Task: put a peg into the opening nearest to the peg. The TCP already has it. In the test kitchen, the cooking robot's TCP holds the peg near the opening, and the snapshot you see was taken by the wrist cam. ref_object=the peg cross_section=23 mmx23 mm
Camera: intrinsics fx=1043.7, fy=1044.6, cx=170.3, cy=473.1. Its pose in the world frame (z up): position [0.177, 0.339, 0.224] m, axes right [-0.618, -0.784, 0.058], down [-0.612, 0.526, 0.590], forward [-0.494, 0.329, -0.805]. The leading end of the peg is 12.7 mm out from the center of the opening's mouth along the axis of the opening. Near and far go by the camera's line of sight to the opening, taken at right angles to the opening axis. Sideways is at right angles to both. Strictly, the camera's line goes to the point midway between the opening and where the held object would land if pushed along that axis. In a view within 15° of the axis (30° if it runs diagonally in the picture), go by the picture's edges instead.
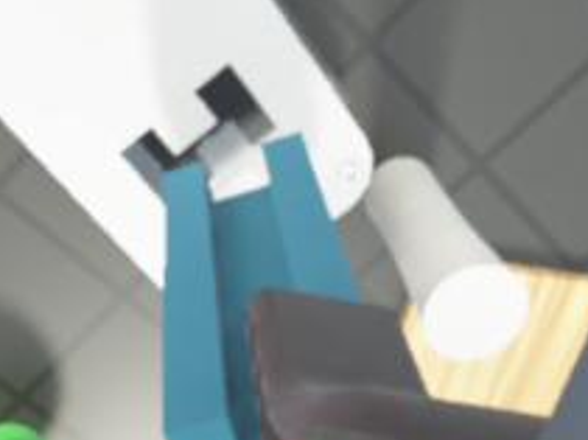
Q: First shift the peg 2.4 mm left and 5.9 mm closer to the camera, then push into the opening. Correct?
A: No. Swing the peg's tail end 4 degrees right and 8 degrees farther from the camera, pivoting on its tip. Twist it 21 degrees counterclockwise, as seen from its tail end. Then make that move, and slide it straight in.
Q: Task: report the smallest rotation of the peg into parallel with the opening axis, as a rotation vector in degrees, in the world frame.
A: [2, -8, 0]
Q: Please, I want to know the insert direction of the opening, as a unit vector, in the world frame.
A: [0.10, 0.00, -1.00]
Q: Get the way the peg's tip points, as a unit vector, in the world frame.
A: [-0.05, -0.03, -1.00]
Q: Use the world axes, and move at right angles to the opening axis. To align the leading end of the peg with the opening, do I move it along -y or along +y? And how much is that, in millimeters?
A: +y, 0.6 mm
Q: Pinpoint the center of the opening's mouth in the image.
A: (213, 160)
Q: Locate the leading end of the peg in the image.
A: (250, 217)
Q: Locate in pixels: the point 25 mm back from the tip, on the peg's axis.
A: (261, 281)
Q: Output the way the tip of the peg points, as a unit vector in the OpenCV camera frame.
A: [-0.01, -0.57, 0.82]
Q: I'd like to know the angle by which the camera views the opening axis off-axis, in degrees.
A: 25 degrees
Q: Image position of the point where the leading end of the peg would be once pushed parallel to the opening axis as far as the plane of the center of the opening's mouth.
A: (237, 184)
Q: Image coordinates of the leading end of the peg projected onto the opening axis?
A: (225, 193)
